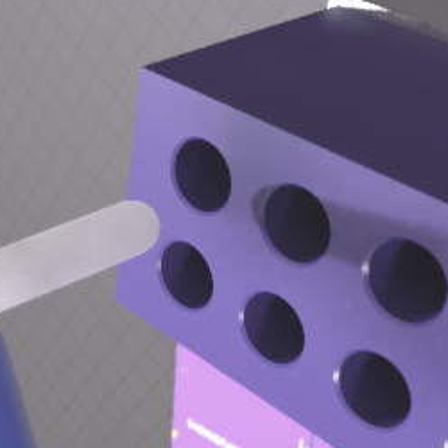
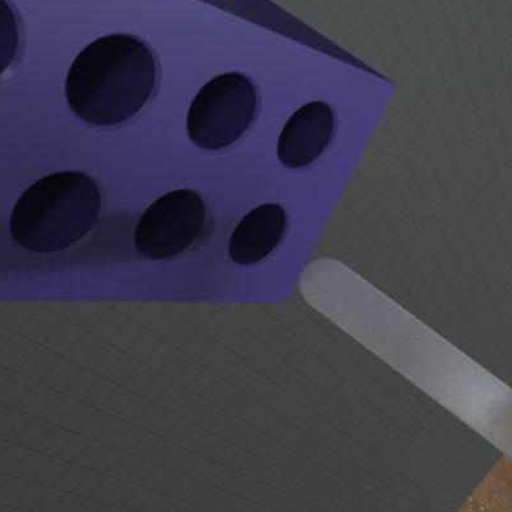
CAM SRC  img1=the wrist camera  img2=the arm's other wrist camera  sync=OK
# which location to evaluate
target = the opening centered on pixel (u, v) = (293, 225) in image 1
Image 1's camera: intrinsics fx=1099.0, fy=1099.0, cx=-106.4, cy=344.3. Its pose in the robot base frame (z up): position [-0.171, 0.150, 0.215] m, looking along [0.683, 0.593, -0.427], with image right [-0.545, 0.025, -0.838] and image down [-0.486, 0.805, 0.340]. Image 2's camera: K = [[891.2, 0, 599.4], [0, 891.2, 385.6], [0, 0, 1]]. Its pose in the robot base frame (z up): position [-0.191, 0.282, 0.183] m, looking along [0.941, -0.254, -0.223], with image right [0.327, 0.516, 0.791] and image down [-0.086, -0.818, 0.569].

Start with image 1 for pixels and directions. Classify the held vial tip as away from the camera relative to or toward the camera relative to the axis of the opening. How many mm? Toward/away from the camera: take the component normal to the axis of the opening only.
away, 12.6 mm

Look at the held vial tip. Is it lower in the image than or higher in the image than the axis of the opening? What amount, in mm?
higher, 9.0 mm

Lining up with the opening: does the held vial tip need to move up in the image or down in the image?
down

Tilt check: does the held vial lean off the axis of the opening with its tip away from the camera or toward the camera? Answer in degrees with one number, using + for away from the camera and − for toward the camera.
0
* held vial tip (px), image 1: (151, 220)
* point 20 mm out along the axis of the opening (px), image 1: (197, 267)
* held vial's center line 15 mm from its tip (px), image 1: (77, 249)
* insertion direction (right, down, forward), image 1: [0.84, -0.34, 0.43]
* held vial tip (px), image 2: (308, 270)
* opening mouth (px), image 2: (173, 227)
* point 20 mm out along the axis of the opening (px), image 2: (267, 299)
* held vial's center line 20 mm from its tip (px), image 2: (399, 338)
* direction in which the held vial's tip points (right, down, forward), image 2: [-0.79, -0.57, 0.22]
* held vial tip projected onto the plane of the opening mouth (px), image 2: (249, 225)
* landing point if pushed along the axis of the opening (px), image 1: (215, 195)
